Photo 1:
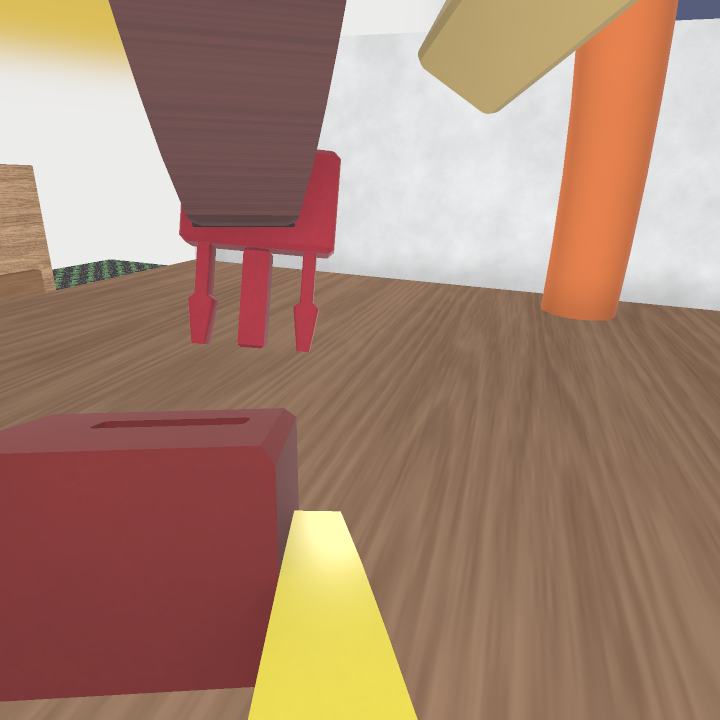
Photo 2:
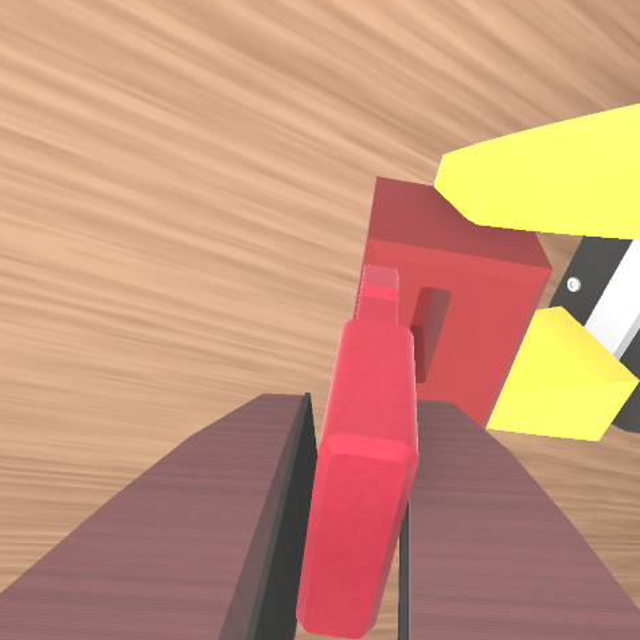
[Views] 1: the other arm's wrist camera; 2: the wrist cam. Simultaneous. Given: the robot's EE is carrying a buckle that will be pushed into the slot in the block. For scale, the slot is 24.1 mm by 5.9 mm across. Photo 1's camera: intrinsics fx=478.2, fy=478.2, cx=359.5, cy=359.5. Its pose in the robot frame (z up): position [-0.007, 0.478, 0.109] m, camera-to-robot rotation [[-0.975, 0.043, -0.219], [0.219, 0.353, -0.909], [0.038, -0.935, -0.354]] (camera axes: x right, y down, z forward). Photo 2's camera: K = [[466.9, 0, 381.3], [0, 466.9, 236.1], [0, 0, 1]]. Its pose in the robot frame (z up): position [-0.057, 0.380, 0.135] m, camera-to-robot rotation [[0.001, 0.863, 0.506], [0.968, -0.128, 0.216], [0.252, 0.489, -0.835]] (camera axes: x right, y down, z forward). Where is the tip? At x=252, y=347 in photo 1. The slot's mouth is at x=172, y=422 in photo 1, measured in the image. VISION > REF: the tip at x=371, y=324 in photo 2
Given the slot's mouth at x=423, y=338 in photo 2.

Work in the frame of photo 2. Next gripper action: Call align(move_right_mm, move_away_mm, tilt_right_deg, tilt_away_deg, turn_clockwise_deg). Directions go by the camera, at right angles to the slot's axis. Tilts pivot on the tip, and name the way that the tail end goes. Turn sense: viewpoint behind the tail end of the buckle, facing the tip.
align(9.0, 13.0, -1, 6, 1)
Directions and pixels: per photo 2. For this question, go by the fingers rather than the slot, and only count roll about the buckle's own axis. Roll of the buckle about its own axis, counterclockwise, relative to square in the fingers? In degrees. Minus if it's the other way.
-8.6
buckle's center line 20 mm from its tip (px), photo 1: x=259, y=238
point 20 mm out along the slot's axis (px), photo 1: x=167, y=298
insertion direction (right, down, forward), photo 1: [0.02, 1.00, 0.06]
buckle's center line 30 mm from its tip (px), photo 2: x=354, y=498
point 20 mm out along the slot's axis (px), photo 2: x=426, y=426
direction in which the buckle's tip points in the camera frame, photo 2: [0.04, -0.41, 0.91]
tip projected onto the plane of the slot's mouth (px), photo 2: x=375, y=281
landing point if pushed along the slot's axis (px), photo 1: x=254, y=409
